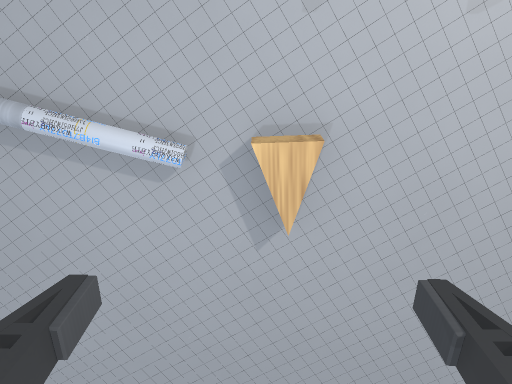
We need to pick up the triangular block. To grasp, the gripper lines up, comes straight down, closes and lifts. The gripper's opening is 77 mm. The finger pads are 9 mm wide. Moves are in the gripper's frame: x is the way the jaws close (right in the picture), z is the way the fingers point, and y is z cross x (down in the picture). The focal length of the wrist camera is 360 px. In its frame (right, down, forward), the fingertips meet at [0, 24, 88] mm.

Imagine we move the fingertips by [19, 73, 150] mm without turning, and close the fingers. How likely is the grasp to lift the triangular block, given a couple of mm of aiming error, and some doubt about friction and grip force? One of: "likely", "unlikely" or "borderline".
unlikely

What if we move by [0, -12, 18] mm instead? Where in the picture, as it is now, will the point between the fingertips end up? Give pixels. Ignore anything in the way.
[257, 214]

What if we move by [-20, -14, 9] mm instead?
[177, 221]
